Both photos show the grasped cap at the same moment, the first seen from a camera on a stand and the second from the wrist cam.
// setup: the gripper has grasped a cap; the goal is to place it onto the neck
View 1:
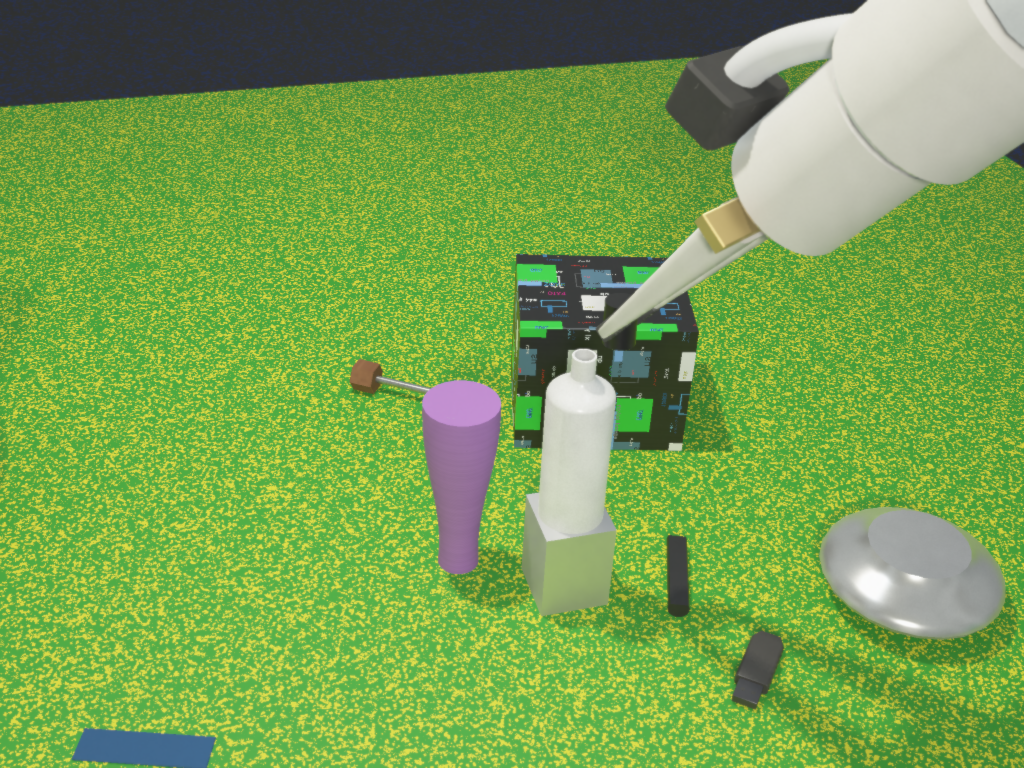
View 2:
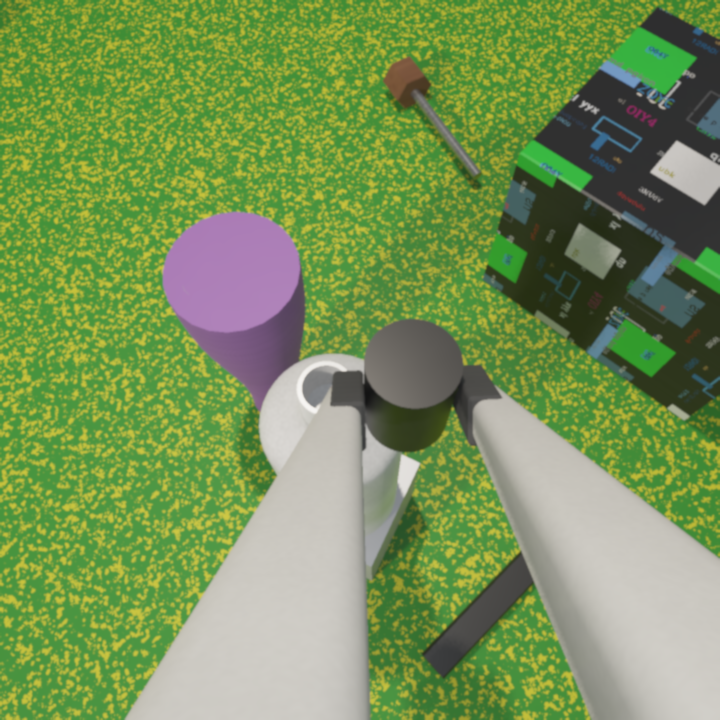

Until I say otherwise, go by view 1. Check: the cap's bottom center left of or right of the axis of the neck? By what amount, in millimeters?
15 mm right
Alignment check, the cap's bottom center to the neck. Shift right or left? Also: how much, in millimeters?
15 mm left
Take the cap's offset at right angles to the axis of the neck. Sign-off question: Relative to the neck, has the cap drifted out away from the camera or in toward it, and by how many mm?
Out away from the camera, 7 mm
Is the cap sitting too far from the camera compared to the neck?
Yes
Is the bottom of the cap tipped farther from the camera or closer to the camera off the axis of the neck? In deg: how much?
2.8 degrees closer
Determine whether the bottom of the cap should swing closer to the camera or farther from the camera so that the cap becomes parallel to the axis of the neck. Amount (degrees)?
2.8 degrees farther
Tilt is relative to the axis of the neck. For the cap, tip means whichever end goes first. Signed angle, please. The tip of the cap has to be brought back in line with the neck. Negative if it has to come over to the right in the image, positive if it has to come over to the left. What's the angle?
1.7°
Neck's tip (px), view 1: (584, 355)
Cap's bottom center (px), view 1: (618, 342)
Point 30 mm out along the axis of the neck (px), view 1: (589, 299)
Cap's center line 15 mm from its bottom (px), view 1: (620, 314)
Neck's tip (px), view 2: (325, 387)
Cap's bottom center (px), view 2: (405, 412)
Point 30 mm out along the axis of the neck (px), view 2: (312, 320)
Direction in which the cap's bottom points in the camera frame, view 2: [0.00, 0.43, 0.90]
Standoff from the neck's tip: 4 mm
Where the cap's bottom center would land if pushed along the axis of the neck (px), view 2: (405, 419)
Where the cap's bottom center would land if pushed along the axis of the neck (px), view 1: (618, 350)
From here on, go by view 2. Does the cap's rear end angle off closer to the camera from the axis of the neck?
No
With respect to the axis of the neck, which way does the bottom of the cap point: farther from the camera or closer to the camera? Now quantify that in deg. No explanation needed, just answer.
3.1 degrees closer
